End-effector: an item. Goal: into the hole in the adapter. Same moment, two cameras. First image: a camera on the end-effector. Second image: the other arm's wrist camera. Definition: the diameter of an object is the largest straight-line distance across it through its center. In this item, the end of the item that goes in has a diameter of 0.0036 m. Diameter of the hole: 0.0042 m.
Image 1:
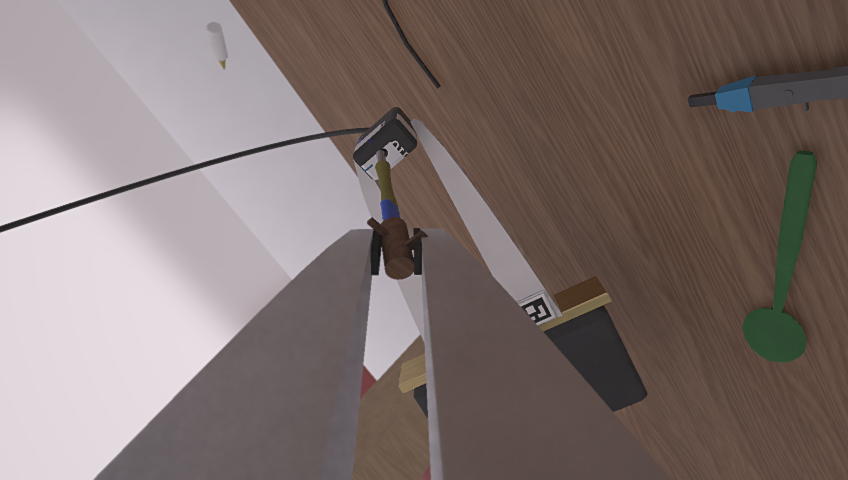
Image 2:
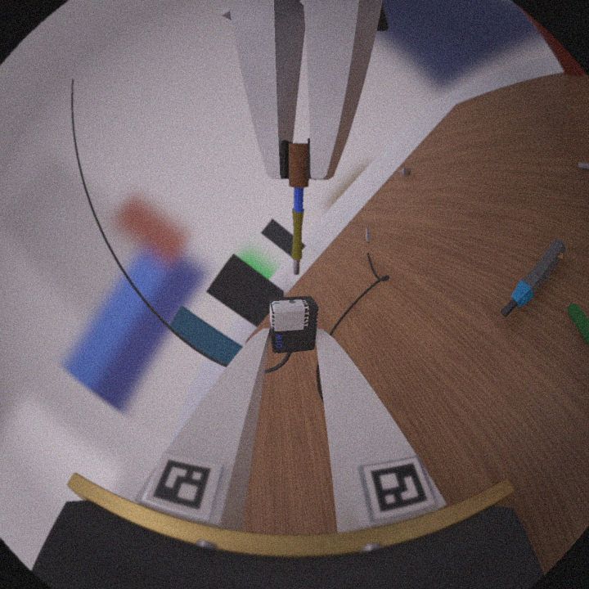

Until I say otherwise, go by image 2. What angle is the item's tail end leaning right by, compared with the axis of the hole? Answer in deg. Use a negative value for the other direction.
-1
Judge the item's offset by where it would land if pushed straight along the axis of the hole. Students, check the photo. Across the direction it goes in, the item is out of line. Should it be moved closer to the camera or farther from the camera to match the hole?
Closer
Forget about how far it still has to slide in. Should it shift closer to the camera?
Yes
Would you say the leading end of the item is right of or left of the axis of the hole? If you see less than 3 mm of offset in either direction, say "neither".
neither
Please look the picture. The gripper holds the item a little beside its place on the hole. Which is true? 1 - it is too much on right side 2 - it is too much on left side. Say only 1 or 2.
1
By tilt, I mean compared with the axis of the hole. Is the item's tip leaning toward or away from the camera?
It's leaning away from the camera.
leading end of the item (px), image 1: (380, 153)
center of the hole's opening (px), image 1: (383, 153)
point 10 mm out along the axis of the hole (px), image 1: (382, 159)
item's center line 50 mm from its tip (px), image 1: (392, 226)
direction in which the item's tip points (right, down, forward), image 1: [-0.15, -0.62, 0.77]
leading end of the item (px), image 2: (296, 273)
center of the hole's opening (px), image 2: (292, 301)
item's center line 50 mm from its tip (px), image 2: (298, 187)
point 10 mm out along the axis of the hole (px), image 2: (293, 285)
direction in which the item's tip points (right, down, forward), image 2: [-0.01, 0.73, 0.68]
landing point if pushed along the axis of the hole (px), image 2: (295, 298)
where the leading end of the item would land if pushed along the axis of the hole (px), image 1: (382, 143)
